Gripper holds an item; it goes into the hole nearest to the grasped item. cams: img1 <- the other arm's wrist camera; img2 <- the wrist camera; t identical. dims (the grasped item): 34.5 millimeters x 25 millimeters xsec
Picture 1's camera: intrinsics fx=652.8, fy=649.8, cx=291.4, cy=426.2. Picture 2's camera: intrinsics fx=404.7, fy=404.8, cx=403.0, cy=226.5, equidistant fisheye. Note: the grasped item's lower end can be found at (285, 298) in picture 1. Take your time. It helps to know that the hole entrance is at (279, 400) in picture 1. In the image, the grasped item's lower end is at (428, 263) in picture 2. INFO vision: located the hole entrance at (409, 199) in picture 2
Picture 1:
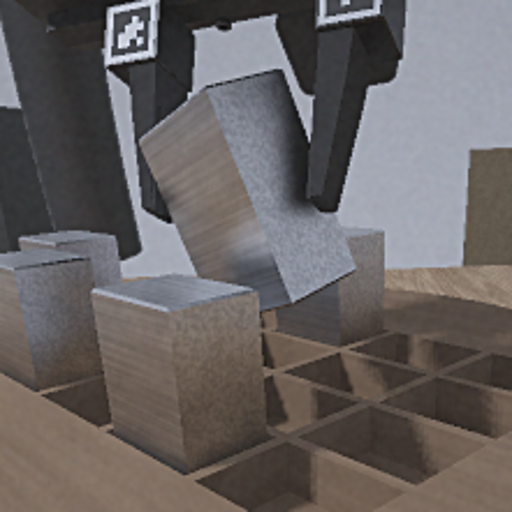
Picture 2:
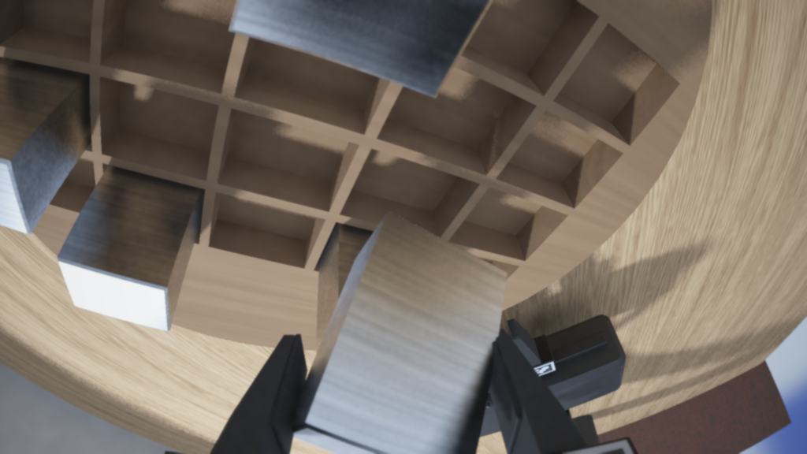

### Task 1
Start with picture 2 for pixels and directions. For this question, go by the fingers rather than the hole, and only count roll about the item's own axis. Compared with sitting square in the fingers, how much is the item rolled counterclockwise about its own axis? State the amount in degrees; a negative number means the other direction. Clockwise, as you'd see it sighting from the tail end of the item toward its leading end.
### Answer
-24

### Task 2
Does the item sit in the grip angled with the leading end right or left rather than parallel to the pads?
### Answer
right

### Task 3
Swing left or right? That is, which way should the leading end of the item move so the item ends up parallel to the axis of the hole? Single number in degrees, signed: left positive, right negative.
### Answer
21

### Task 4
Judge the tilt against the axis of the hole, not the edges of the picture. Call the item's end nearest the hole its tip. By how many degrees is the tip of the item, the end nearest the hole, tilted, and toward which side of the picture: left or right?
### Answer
21° to the right

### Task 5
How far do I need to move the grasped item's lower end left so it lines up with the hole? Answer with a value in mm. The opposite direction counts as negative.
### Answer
2.5

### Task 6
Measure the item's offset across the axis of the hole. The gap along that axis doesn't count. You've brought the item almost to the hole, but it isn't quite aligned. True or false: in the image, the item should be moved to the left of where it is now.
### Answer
True

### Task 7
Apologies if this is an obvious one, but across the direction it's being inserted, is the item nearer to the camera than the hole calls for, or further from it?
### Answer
nearer

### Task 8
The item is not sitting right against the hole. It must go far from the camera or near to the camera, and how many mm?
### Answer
Far from the camera, by 3.1 mm.

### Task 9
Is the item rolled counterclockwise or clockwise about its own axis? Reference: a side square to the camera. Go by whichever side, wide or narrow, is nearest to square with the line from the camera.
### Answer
clockwise
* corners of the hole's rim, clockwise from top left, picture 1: (201, 398), (272, 374), (360, 402), (287, 433)
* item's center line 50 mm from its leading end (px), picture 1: (211, 116)
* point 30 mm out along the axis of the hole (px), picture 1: (273, 299)
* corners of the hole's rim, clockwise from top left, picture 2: (371, 148), (480, 183), (438, 239), (339, 214)
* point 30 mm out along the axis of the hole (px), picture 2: (420, 273)
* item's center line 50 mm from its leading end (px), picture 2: (374, 446)
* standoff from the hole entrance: 29.6 mm
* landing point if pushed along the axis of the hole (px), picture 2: (415, 190)
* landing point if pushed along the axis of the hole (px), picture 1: (290, 397)

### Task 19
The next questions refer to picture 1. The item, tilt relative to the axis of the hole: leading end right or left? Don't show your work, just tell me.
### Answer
right

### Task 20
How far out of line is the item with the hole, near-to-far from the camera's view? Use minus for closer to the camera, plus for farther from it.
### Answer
+2.3 mm

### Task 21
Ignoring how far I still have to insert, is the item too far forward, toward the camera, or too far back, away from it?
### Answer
It's too far back.
